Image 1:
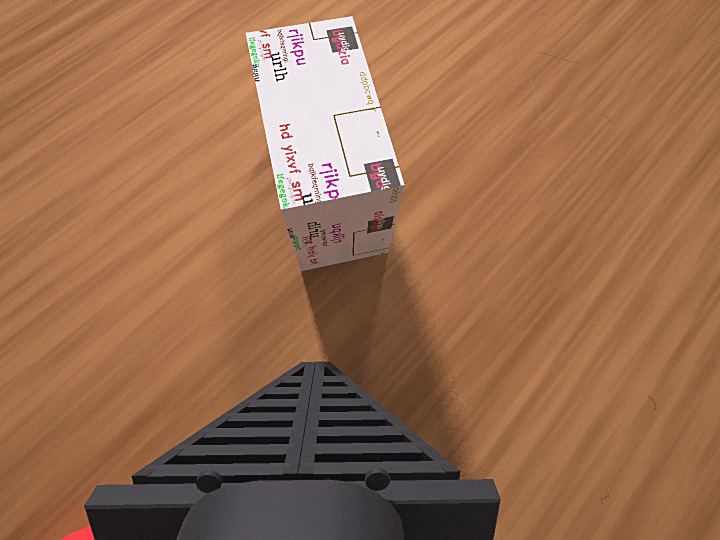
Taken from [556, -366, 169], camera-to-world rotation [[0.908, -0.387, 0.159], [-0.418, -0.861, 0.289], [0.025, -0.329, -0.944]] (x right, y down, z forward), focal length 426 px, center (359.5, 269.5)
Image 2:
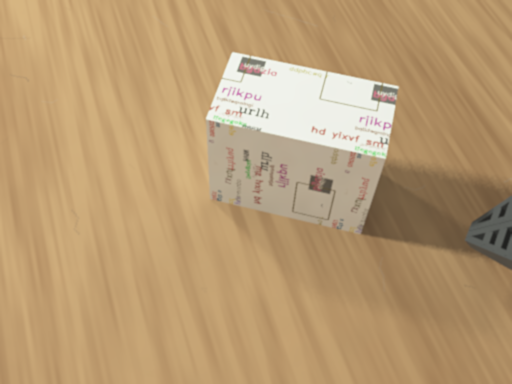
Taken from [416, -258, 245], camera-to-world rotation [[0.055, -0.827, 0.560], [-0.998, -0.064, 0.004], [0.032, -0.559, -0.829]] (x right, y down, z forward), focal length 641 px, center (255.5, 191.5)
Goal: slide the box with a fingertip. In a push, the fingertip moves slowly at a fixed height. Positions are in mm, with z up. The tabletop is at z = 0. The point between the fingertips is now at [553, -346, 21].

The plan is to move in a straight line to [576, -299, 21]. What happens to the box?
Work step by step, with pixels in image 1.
The push goes from [315, 367] to [324, 227].
In image 1, it goes mostly up.
The center of mass is at [324, 154]. Projected to the push's height, it's at [325, 165].
The push's line passes through the center of mass.
Pushing up, through the center of mass, slides it with almost no turn.
Answer: It slides along with almost no turn.

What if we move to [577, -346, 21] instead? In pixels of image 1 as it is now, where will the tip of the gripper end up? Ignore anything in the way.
[379, 338]
